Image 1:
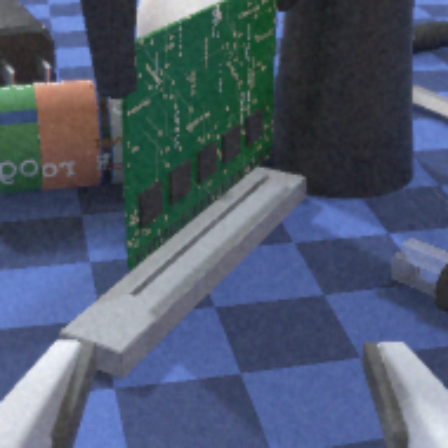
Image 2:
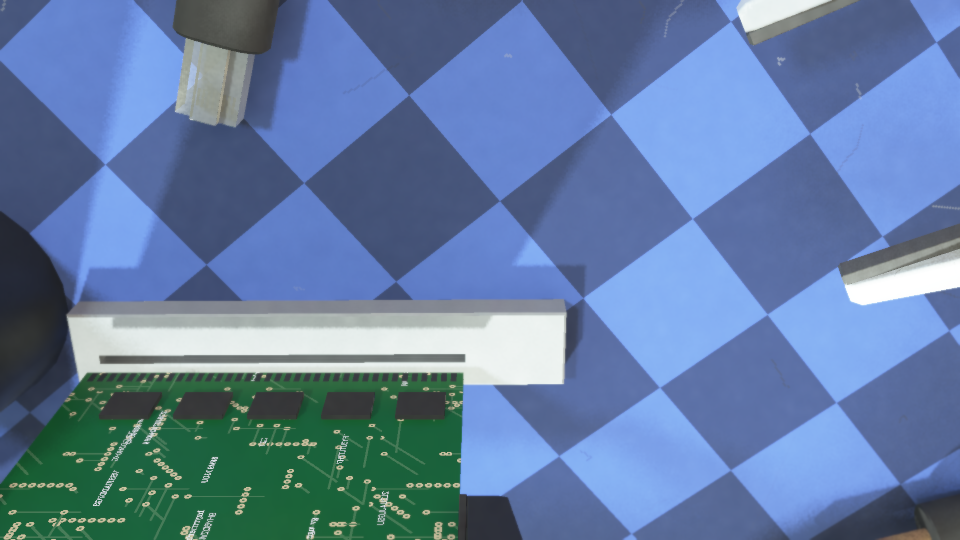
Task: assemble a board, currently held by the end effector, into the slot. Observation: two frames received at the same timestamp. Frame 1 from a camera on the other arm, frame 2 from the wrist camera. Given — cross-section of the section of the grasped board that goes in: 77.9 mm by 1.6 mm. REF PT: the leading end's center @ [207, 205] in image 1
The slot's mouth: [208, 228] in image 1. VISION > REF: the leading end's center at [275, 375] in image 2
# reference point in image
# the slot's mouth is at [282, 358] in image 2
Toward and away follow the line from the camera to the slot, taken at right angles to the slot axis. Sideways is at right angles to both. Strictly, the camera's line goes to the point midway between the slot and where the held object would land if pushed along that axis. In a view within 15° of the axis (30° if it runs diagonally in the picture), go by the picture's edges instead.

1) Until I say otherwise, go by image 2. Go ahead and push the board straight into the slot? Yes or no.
Yes. It's lined up and straight, so push it straight in.
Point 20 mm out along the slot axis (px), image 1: [208, 161]
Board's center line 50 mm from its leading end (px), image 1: [209, 25]
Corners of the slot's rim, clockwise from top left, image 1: [131, 291], [263, 177], [269, 178], [138, 293]
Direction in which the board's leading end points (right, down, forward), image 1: [-0.05, 0.88, 0.47]
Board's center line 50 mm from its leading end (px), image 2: [214, 528]
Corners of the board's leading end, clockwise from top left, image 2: [95, 371], [455, 371], [455, 378], [96, 378]
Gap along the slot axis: 6.9 mm
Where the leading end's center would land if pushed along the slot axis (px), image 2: [282, 359]
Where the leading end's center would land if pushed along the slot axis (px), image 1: [207, 228]

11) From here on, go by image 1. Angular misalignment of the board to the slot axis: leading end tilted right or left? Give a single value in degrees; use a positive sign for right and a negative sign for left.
0
